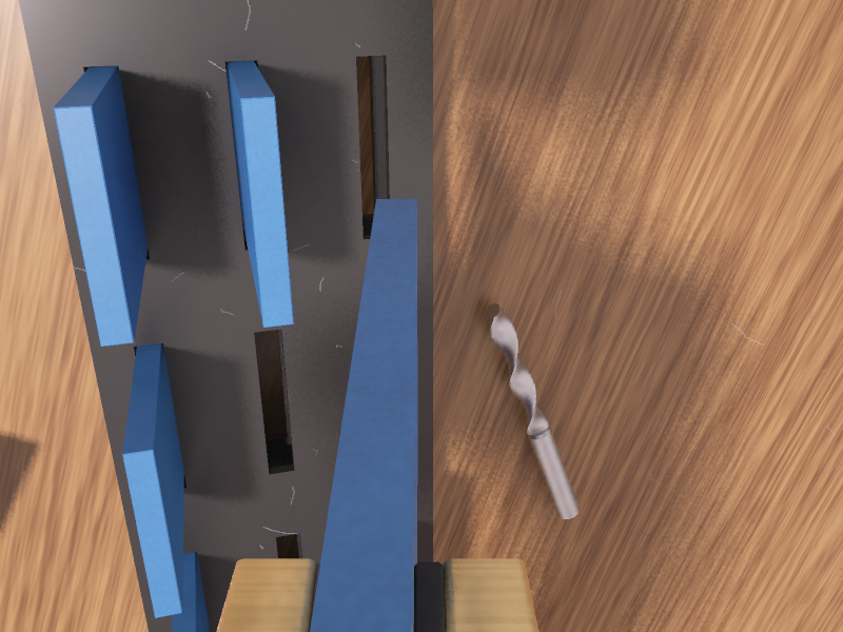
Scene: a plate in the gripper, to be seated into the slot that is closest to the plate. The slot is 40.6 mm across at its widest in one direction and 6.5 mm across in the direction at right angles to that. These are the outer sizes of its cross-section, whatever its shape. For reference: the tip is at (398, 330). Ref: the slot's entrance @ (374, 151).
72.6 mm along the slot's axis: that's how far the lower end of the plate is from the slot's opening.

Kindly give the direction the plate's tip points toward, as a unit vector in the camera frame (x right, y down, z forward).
[0.00, -0.46, 0.89]

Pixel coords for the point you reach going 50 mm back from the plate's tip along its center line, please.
(383, 611)

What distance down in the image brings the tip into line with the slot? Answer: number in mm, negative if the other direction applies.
-8.9

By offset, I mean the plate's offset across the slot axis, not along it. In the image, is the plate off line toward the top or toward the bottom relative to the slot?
Toward the bottom

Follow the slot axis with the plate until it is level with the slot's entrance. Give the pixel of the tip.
(322, 194)

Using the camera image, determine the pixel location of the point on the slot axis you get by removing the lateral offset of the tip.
(480, 264)

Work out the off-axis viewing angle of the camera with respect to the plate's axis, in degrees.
28.8°

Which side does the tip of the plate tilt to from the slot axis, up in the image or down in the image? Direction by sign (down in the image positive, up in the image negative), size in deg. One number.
-3.0

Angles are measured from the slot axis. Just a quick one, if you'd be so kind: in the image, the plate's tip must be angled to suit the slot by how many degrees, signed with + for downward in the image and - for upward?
+3.0°

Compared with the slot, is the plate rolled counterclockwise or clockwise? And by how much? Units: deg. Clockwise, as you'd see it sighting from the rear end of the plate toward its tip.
0.0°

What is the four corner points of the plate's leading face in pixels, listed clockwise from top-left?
(376, 198), (417, 198), (417, 443), (383, 443)

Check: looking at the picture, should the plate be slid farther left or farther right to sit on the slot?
Farther right

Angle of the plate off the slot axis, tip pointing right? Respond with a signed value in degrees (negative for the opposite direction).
15.0
